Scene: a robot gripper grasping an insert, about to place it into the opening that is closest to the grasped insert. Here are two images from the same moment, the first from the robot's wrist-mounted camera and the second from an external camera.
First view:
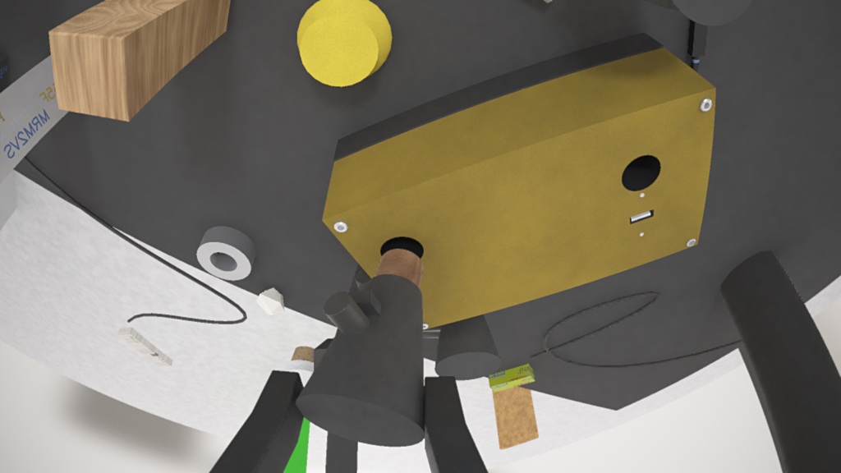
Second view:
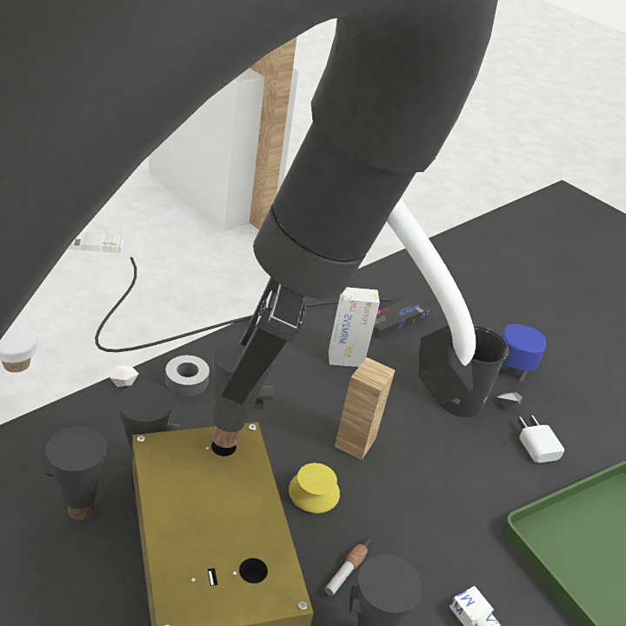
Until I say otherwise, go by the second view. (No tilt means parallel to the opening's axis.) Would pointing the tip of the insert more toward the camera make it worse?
Yes
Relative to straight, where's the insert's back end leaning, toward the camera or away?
It's leaning away from the camera.
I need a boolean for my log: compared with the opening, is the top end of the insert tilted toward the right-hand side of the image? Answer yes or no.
yes
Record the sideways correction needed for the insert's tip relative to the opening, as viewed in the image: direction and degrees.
Right, 5°
